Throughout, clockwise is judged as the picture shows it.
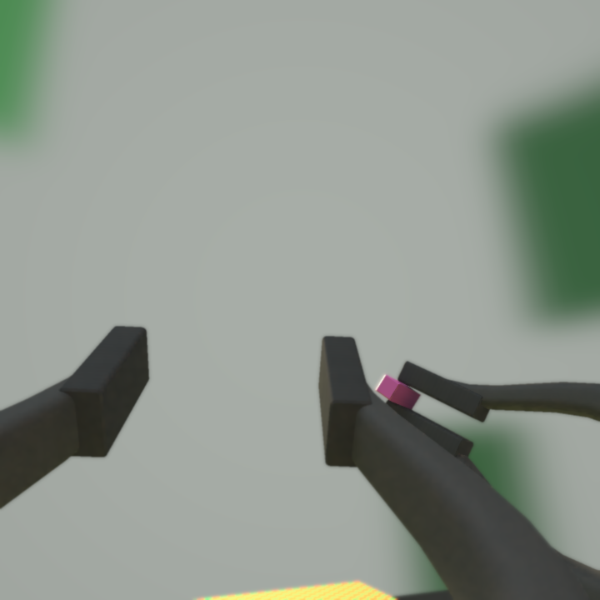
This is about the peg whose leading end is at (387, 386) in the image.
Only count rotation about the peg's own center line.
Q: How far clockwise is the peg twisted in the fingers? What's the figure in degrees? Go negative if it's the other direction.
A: 7
